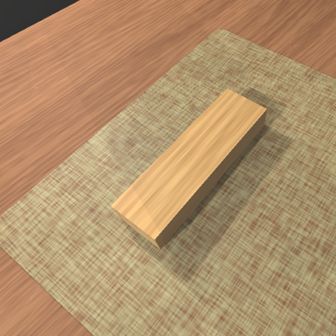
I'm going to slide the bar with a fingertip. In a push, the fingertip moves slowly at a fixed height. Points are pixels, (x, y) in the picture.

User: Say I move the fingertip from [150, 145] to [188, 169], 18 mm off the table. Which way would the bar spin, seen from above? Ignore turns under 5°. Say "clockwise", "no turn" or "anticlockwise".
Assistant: anticlockwise
